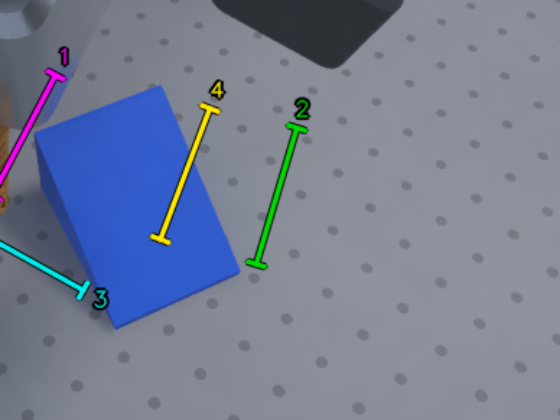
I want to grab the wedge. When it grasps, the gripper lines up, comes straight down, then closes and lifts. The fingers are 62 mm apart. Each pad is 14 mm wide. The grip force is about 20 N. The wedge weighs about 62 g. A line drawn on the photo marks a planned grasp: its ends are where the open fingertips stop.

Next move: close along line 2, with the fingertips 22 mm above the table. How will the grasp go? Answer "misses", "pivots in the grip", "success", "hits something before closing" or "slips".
misses
